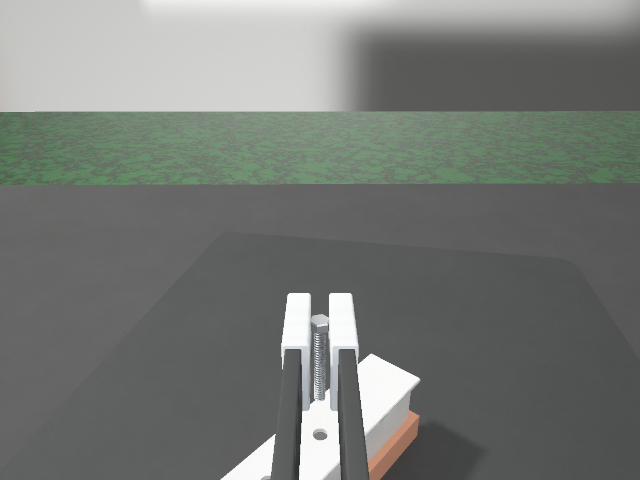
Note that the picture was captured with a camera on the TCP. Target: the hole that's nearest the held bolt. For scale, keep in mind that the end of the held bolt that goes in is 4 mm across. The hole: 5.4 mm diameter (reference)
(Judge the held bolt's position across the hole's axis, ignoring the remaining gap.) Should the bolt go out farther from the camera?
No
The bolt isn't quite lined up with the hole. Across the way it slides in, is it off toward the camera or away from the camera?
away
